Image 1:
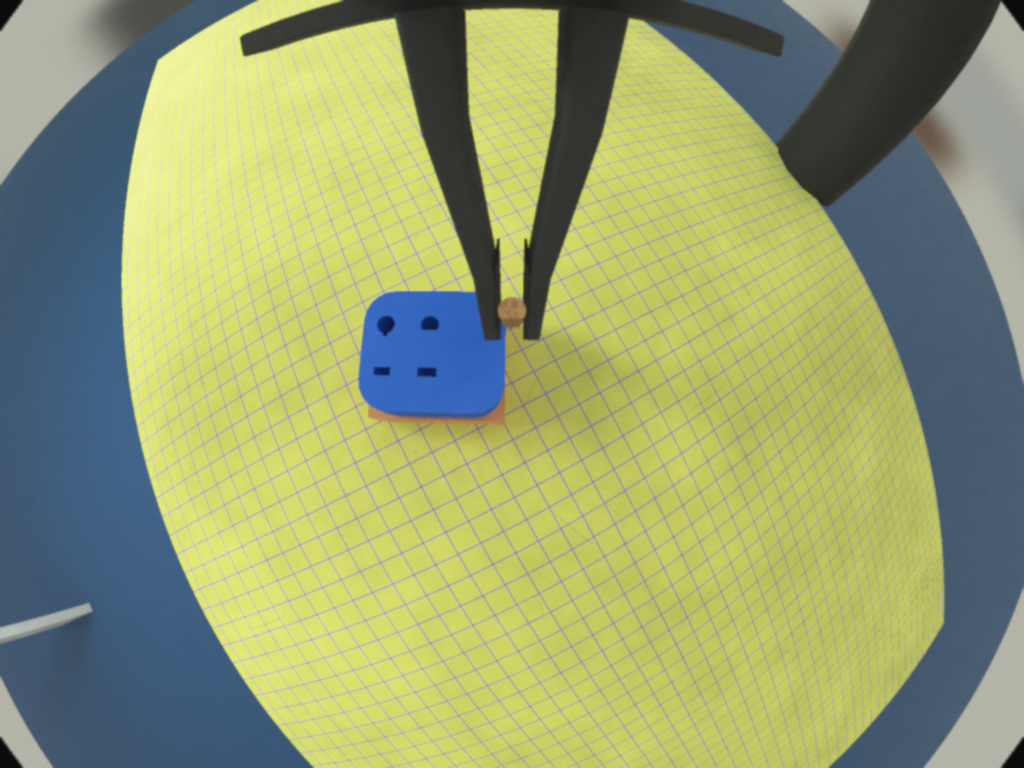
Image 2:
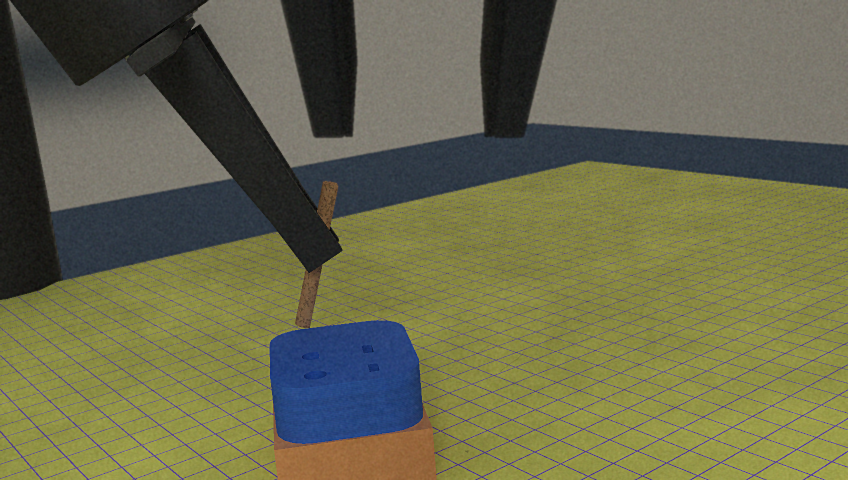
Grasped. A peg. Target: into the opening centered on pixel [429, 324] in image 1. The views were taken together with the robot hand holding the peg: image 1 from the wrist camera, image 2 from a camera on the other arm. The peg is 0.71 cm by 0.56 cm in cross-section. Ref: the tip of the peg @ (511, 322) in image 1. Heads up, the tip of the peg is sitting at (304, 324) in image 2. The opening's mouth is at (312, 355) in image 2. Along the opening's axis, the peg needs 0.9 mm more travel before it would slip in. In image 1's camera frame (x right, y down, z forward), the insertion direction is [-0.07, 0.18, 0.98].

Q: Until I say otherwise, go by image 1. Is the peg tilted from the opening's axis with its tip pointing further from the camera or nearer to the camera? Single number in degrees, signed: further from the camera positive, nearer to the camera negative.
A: 16
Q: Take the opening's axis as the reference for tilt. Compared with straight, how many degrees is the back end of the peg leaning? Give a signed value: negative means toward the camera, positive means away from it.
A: -16°
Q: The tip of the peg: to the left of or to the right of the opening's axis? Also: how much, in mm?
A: Right, 33 mm
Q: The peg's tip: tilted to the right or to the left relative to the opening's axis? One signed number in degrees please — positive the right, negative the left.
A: 6
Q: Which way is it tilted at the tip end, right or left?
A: right
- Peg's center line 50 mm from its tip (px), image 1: (511, 312)
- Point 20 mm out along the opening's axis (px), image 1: (422, 306)
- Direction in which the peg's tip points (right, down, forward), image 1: [0.00, -0.11, 0.99]
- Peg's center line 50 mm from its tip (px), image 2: (328, 200)
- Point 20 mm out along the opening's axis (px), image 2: (306, 301)
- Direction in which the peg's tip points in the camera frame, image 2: [-0.22, 0.94, 0.26]
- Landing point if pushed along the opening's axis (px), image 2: (304, 326)
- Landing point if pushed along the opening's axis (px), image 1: (511, 323)
